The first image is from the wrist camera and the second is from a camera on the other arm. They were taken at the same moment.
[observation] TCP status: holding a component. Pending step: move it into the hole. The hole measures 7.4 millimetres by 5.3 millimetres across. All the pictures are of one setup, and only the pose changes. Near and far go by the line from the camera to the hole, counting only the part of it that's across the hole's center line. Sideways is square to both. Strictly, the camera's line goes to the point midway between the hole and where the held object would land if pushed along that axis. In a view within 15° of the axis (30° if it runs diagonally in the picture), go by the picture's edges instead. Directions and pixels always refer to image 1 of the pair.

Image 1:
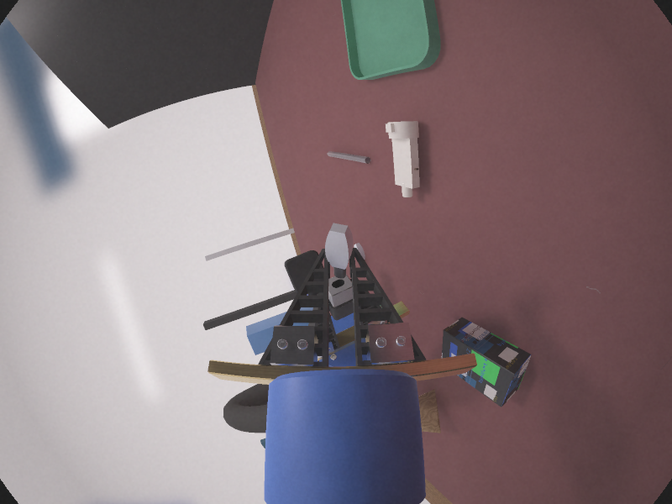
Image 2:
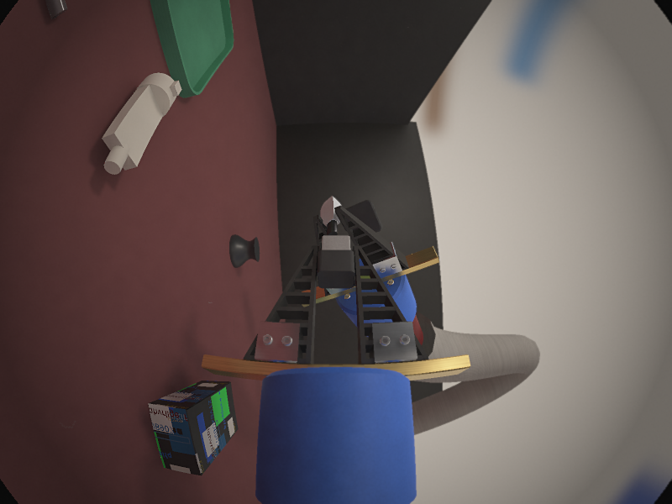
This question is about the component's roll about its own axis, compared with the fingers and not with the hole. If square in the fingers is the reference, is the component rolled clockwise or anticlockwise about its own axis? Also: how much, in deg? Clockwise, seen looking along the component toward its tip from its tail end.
clockwise, 18°

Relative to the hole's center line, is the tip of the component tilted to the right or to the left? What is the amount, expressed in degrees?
left, 4°

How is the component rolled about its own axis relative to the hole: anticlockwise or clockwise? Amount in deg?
clockwise, 43°
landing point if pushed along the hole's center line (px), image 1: [341, 282]
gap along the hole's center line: 6.1 mm

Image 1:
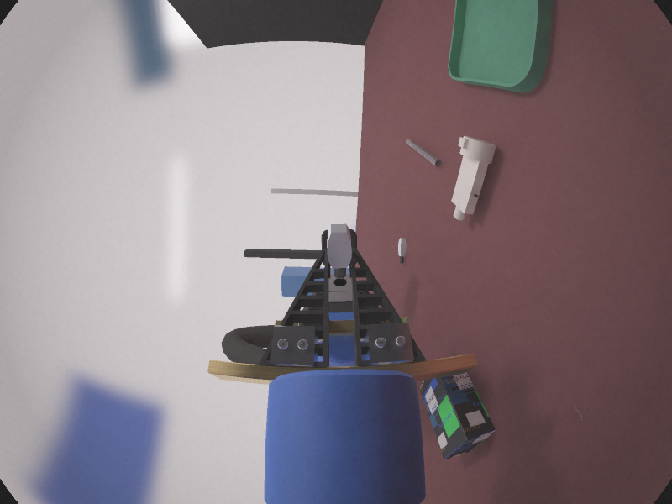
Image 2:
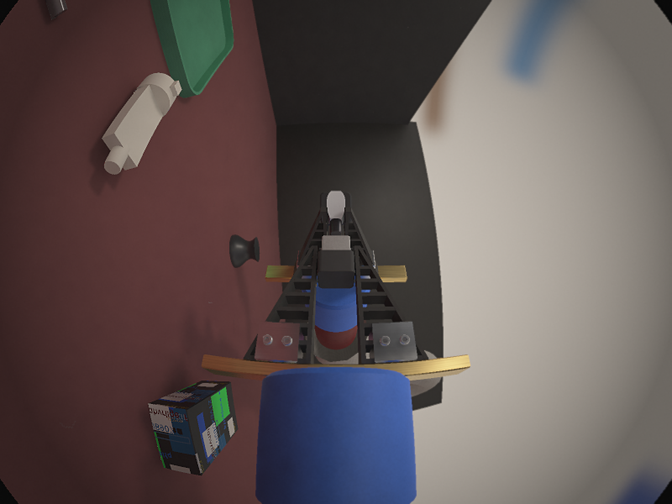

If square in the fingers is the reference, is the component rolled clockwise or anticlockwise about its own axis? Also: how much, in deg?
0°

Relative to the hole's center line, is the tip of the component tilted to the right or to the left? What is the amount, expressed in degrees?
0°

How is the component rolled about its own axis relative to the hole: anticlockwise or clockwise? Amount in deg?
0°
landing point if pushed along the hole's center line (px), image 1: [340, 282]
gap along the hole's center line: 7.0 mm

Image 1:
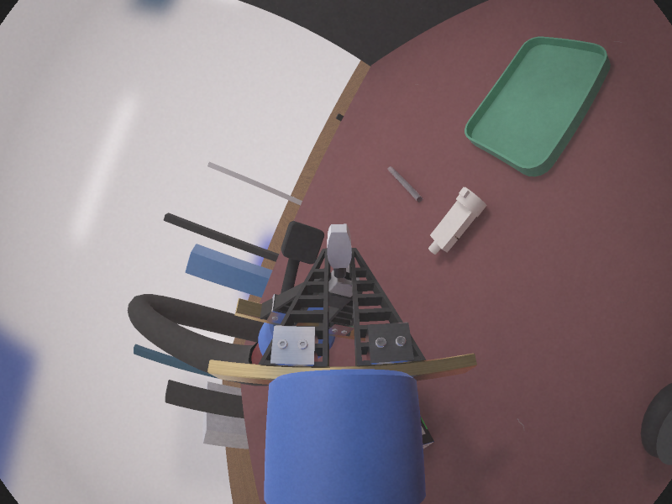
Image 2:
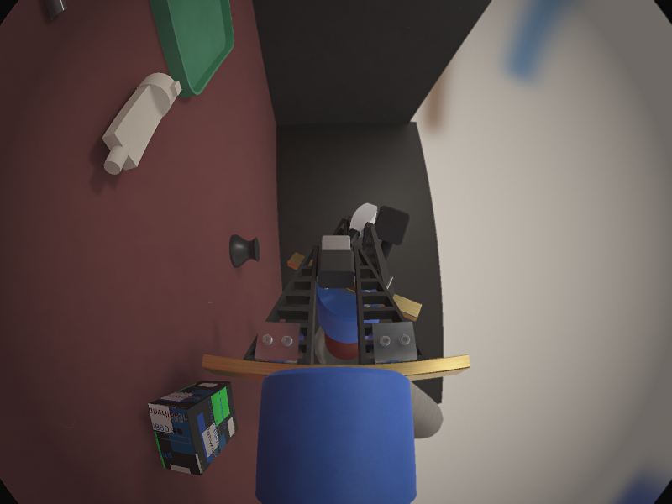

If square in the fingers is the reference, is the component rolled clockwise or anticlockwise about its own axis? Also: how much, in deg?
0°

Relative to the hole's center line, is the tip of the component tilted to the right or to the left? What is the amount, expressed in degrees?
right, 22°

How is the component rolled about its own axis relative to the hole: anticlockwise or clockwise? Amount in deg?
0°
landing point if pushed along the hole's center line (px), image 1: [338, 276]
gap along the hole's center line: 1.5 mm

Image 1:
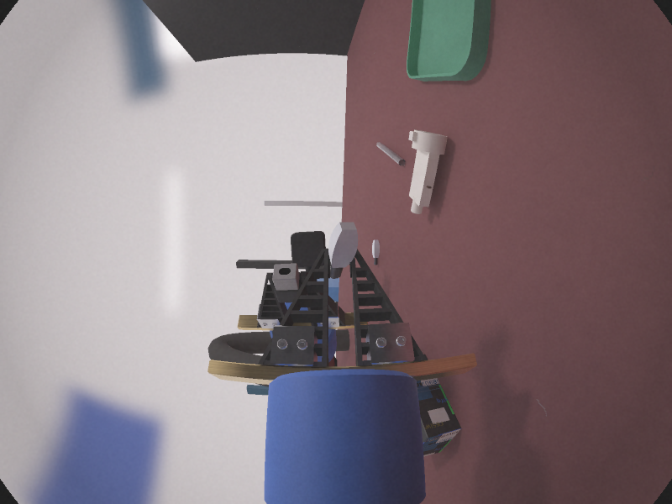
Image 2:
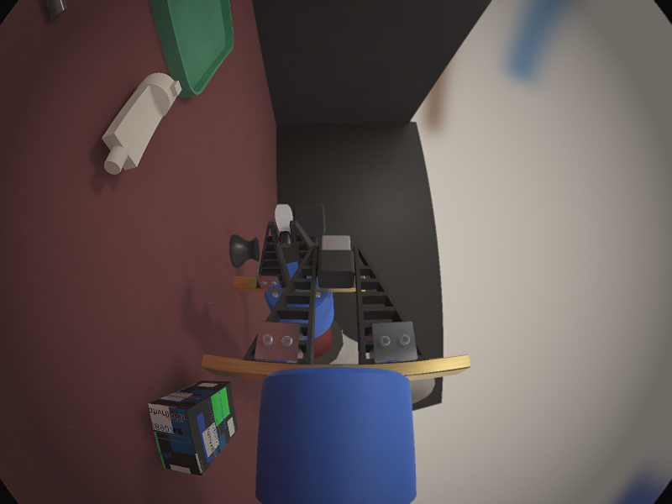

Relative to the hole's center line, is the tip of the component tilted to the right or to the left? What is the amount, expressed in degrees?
left, 11°
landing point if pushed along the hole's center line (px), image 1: [335, 283]
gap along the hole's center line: 7.7 mm
